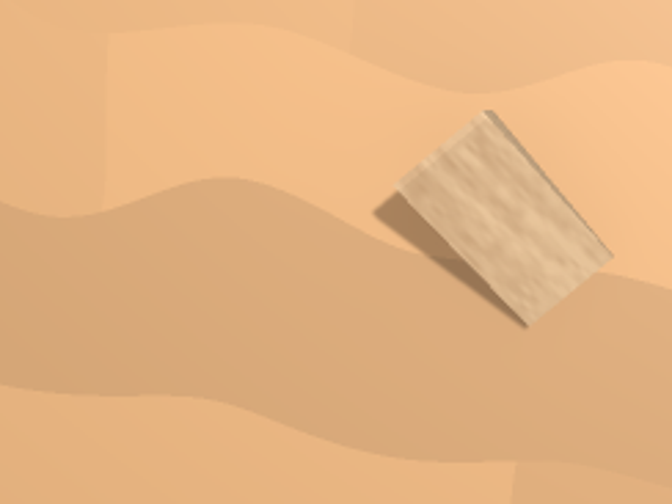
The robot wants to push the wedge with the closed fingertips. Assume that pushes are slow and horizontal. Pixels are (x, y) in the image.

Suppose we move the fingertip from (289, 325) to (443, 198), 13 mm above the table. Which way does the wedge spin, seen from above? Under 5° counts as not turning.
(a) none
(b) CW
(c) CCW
b

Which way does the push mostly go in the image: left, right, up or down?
right
